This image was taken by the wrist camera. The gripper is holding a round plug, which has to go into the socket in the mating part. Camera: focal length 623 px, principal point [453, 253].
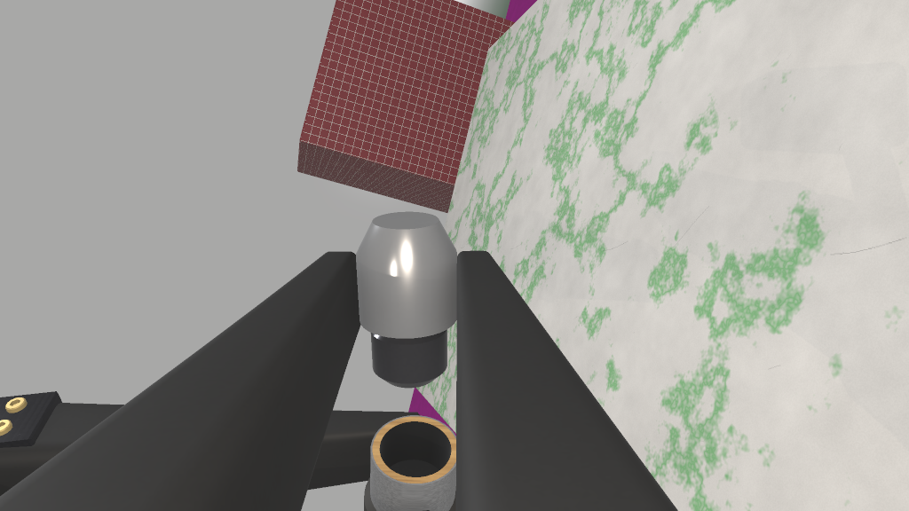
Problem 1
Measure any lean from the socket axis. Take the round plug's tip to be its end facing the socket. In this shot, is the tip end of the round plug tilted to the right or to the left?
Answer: It's tilted to the right.

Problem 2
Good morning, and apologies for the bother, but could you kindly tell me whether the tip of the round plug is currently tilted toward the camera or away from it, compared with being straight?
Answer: Toward

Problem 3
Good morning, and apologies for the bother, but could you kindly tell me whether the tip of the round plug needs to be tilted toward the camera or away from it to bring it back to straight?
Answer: Away

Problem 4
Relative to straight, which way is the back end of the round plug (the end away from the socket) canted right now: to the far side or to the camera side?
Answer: Far side

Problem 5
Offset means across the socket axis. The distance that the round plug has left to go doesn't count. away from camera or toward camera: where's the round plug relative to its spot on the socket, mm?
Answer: away from camera, 1 mm

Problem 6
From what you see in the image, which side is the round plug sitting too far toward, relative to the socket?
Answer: The left

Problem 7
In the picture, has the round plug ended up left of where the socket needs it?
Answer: Yes

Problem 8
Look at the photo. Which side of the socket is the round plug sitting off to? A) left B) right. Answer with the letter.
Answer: A
